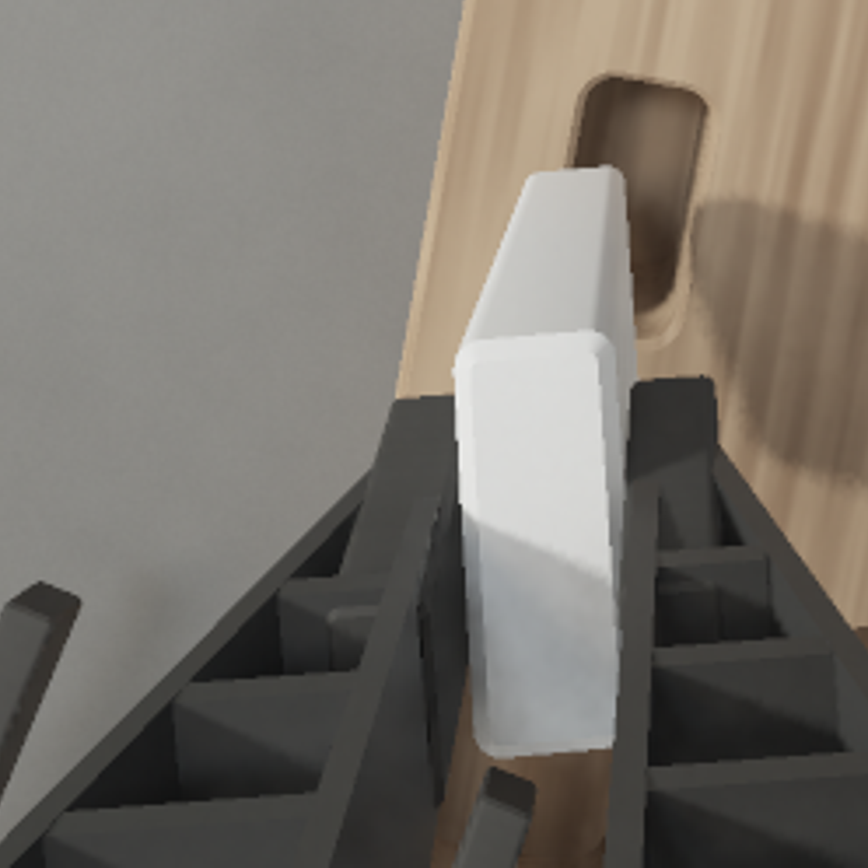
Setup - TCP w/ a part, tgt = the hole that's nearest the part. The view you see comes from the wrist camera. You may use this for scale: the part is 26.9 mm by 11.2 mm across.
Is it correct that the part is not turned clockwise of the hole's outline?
Yes
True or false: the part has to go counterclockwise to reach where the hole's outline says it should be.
False.
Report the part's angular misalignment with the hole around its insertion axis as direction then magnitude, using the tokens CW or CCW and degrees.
CCW 14
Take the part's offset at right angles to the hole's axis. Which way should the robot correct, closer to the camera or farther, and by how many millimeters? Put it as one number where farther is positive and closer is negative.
-5.0 mm
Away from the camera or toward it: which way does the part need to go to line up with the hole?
toward
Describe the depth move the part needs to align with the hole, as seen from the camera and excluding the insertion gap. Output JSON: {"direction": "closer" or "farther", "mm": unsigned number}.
{"direction": "closer", "mm": 5.0}
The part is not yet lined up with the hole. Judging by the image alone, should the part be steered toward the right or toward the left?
Toward the right
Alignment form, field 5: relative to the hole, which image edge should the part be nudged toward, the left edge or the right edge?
Right edge
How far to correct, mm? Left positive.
-4.5 mm
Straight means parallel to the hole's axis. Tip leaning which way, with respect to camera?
Away from the camera.
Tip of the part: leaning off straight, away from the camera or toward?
Away
